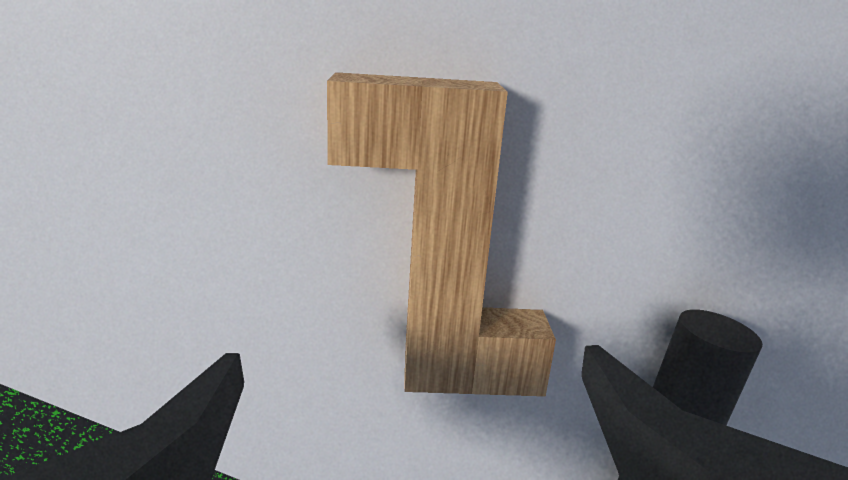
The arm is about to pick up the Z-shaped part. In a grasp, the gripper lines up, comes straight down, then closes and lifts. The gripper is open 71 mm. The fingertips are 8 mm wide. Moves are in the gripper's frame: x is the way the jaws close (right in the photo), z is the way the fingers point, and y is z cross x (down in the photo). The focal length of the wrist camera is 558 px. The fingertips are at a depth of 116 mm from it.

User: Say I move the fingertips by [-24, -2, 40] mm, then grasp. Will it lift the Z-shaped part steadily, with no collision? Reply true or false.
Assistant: false
